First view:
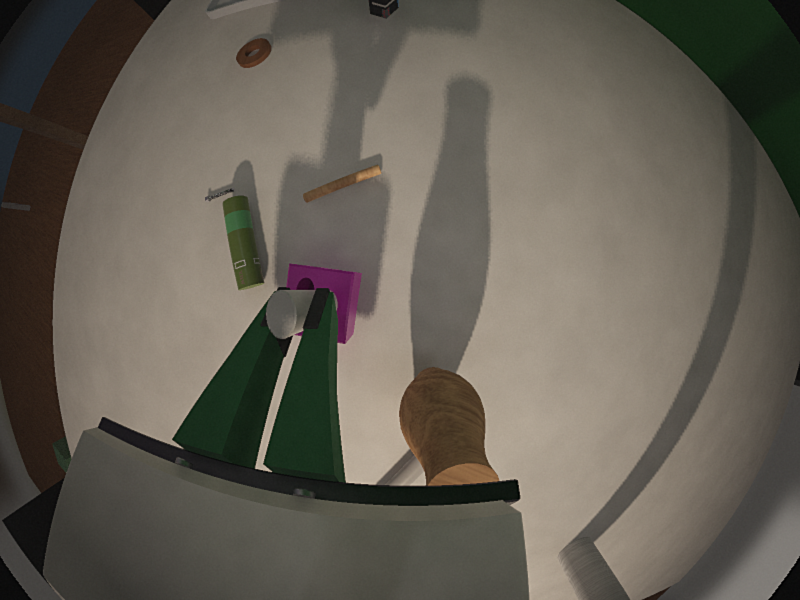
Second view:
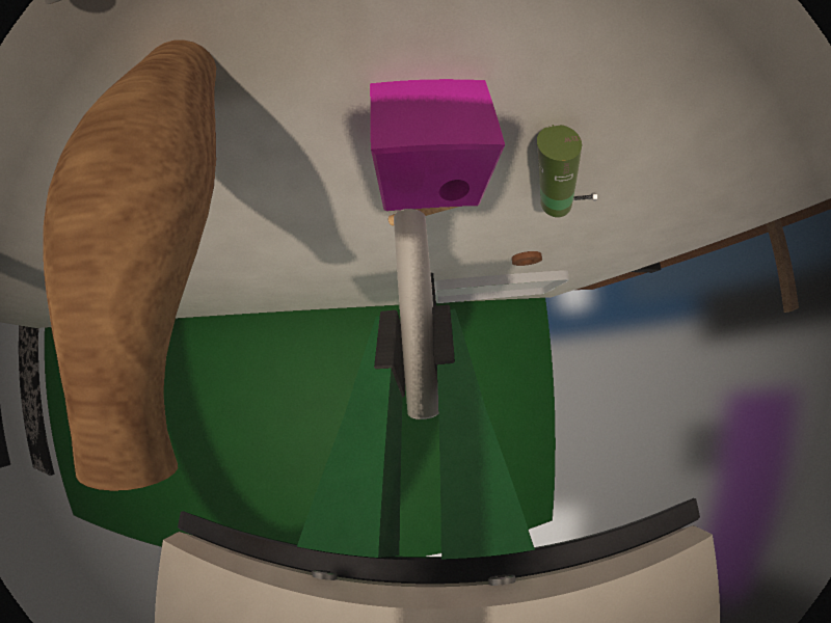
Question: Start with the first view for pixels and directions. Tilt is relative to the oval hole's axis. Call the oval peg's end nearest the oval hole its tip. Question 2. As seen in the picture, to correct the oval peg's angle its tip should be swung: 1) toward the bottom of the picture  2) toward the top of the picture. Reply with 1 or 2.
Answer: 2
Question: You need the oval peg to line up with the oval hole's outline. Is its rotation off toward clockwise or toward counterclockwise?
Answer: It's off toward counterclockwise.
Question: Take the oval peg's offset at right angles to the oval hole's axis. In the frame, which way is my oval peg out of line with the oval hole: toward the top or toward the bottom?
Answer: bottom
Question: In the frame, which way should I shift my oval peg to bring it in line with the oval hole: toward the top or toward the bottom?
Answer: top
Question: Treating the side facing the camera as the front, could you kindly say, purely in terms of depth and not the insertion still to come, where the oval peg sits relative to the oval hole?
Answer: In front of it
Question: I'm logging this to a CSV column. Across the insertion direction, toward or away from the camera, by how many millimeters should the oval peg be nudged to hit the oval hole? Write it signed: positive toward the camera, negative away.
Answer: -14.1
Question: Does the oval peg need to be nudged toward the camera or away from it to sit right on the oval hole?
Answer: Away from it
